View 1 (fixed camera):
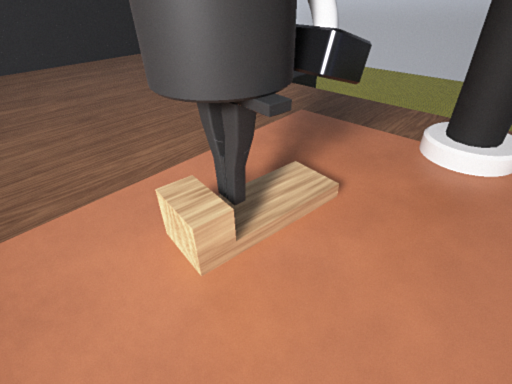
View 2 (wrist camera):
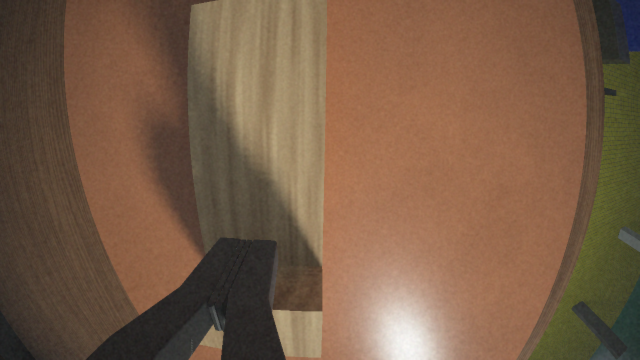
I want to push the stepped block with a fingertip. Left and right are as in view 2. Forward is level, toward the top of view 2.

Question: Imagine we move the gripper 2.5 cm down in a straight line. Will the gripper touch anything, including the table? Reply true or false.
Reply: true
